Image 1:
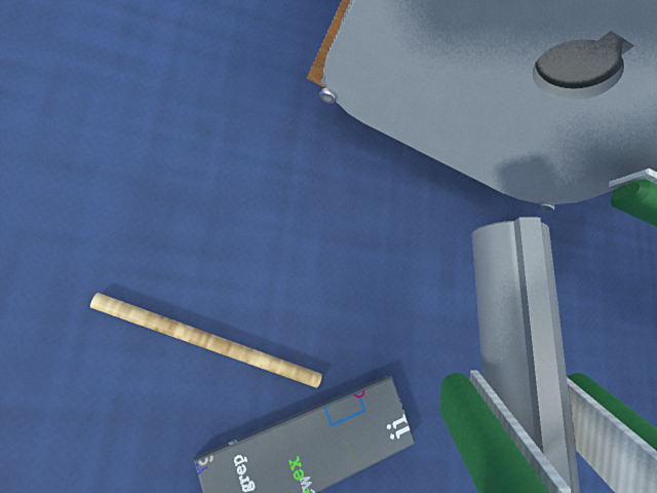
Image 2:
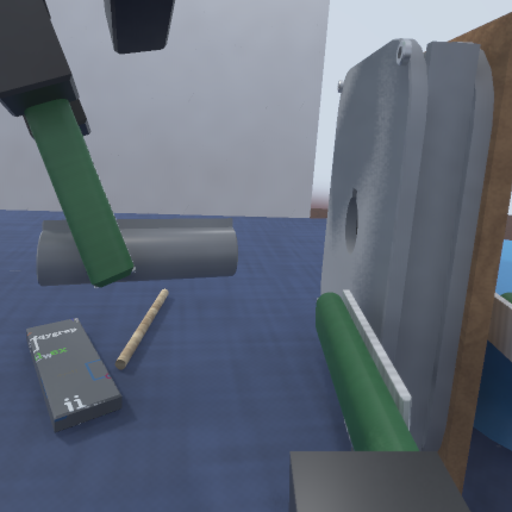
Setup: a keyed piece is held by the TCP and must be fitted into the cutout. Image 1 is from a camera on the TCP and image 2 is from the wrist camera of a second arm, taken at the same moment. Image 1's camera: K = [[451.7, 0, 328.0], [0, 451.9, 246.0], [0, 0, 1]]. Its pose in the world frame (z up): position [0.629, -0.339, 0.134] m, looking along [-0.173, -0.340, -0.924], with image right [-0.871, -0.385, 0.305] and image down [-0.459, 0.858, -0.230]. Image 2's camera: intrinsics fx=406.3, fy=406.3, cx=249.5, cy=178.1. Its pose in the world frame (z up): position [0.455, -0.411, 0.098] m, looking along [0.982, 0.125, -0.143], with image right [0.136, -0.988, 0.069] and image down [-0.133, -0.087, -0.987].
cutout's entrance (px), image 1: (576, 72)
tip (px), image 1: (509, 230)
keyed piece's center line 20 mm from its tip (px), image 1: (517, 322)
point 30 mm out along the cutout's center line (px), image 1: (555, 186)
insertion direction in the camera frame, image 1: [0.31, -0.89, 0.33]
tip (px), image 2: (232, 251)
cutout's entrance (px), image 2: (351, 225)
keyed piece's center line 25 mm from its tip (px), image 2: (152, 253)
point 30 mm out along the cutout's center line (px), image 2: (255, 217)
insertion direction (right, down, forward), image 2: [1.00, 0.08, -0.05]
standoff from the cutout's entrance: 37 mm
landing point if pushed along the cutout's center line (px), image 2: (347, 260)
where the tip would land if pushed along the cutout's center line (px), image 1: (536, 99)

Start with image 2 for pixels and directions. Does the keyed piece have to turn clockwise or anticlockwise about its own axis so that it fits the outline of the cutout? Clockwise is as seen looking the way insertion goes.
clockwise

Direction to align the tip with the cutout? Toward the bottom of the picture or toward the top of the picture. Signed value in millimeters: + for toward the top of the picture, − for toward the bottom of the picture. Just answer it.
11

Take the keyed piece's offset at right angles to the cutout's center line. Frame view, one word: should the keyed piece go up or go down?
up

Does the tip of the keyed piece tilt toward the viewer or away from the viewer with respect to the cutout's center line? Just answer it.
away

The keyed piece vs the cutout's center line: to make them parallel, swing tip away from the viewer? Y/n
no

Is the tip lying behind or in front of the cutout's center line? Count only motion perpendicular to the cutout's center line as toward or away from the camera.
behind

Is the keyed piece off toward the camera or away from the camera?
away from the camera
